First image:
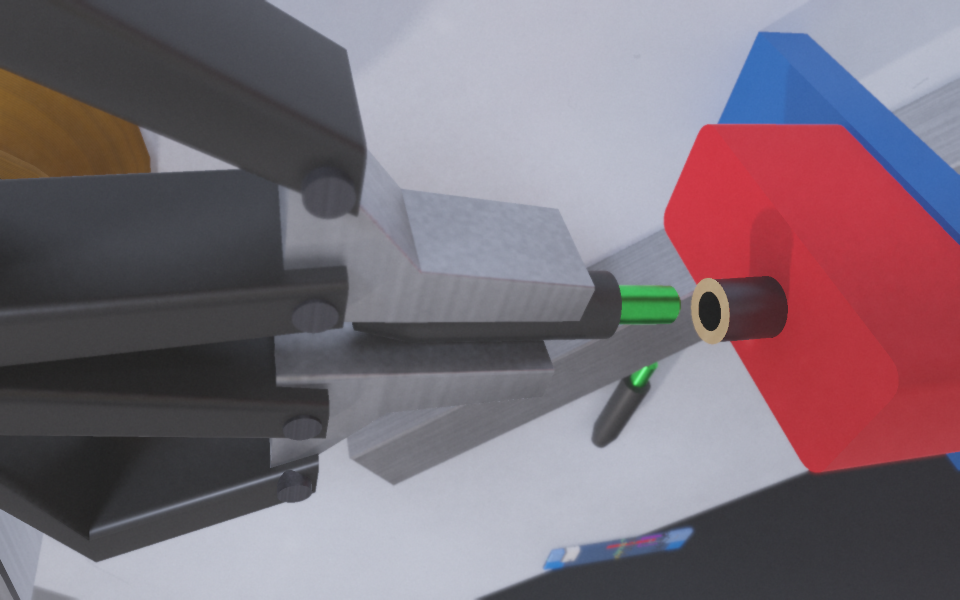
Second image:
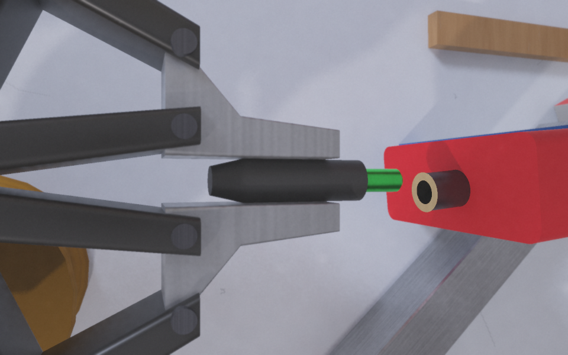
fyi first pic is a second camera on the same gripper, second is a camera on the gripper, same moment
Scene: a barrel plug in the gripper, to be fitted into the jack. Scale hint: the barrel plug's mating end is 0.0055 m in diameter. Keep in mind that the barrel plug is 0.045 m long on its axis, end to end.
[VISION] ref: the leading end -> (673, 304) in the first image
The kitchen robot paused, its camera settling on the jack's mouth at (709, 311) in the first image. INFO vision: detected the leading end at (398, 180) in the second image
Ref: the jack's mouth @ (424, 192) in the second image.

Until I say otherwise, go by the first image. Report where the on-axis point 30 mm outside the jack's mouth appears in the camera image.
(519, 325)
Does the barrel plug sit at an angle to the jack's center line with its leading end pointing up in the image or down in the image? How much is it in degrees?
3° down
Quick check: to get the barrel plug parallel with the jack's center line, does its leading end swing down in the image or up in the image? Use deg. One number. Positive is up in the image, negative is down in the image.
+3
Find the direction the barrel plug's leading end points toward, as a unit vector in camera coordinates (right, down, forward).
[0.95, 0.00, 0.33]
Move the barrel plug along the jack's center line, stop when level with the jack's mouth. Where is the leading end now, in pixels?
(723, 301)
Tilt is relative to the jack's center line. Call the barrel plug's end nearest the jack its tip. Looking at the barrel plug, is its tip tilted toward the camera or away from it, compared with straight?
away
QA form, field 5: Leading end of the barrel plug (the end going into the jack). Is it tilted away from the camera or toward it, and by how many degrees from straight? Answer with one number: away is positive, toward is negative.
4°
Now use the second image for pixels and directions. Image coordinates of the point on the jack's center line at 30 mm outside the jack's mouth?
(313, 205)
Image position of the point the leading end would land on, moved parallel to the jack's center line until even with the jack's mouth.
(426, 177)
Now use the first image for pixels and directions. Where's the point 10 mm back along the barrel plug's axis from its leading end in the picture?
(610, 304)
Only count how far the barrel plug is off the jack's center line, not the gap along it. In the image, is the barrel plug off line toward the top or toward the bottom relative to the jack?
Toward the top
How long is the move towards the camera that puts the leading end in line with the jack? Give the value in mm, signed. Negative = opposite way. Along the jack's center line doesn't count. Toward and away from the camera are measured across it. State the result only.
-3.8
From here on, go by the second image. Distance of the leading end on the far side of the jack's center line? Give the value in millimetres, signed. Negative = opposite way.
-1.8
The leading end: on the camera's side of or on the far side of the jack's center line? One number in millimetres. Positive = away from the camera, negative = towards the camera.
-1.8
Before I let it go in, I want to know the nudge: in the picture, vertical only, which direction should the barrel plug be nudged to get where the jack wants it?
Down
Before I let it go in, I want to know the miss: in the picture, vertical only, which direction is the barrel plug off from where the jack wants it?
Up
